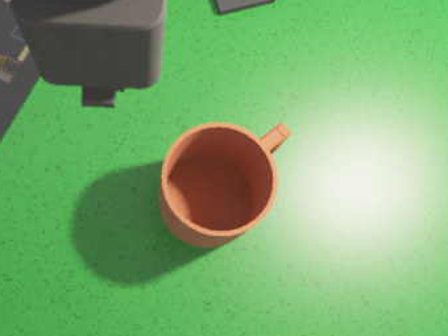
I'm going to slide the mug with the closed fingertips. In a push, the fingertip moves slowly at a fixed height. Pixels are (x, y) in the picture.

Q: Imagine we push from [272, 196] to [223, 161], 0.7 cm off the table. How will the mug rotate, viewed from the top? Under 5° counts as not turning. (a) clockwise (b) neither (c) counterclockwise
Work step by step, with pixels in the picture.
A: In the picture, it goes mostly left.
The center of mass is at [217, 186]. Projected to the push's height, it's at [212, 193].
The push's line passes above the center of mass.
Pushing left, above the center of mass, turns it counterclockwise.
Answer: c
